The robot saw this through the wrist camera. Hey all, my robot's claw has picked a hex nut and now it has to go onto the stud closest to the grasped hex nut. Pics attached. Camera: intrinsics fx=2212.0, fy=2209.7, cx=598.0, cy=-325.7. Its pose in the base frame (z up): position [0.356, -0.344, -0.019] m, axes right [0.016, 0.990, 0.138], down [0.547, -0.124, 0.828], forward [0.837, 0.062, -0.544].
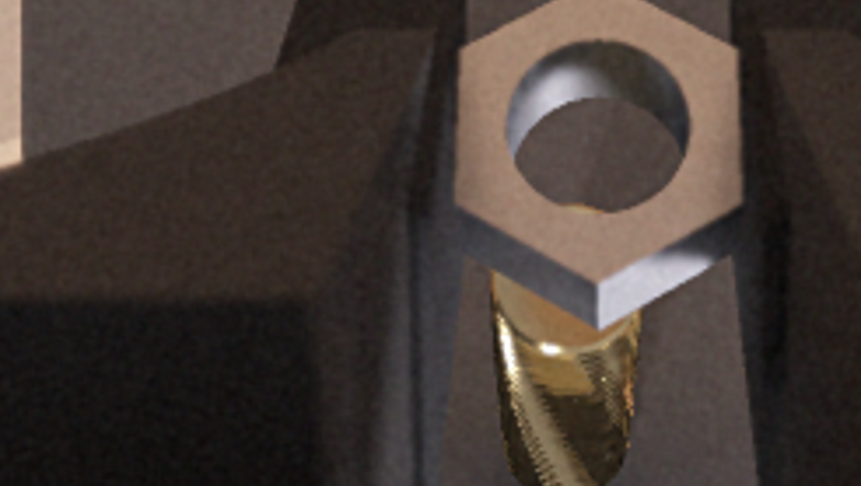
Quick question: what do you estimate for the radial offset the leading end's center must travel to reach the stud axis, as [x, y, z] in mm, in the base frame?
[-0.1, -1.7, 2.2]

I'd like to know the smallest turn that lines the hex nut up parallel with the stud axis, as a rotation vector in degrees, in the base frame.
[0, 0, -1]

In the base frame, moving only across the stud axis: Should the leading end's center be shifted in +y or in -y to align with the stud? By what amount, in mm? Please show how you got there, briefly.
Move right ≈ -1.3 mm, along [0.03, 0.99, 0.17]
Move away from the camera ≈ -2.5 mm, along [0.01, 0.17, -0.99]
y: -1.3 × 0.99 + -2.5 × 0.17 = -1.7 mm
So: -y, 1.7 mm

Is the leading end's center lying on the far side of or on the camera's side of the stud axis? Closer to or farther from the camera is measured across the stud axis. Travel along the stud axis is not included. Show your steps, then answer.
Leading end at [598, 179], stud at [567, 276]
Gap along the axis ≈ 7.0 mm
Pushed straight on, it lands at [596, 228]
Its miss has a component of 48.2 px away from the camera
Scale that way ≈ 19.4 px/mm
Offset = 48.2 / 19.4 = 2.5 mm
So: far side

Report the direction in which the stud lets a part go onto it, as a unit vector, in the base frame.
[1.00, -0.03, 0.00]

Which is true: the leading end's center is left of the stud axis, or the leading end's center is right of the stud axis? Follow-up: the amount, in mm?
right, 1.3 mm

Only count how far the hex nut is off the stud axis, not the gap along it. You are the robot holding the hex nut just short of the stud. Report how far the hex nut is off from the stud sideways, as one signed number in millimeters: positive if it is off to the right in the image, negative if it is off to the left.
+1.3 mm

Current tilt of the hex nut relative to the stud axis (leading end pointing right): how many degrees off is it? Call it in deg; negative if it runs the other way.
1

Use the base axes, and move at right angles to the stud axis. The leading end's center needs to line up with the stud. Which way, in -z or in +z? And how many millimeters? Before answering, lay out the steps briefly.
Move right ≈ -1.3 mm, along [0.03, 0.99, 0.17]
Move away from the camera ≈ -2.5 mm, along [0.01, 0.17, -0.99]
z: -1.3 × 0.17 + -2.5 × -0.99 = 2.3 mm
So: +z, 2.3 mm

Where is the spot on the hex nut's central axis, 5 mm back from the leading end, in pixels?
[598, 139]

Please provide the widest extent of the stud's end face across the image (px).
153 px

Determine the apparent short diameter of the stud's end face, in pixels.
149 px

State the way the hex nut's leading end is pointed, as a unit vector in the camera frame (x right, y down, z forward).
[0.00, 0.55, 0.83]

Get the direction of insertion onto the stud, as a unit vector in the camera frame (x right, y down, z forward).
[-0.02, 0.55, 0.83]

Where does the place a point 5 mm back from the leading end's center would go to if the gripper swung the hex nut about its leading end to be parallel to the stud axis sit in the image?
[600, 140]
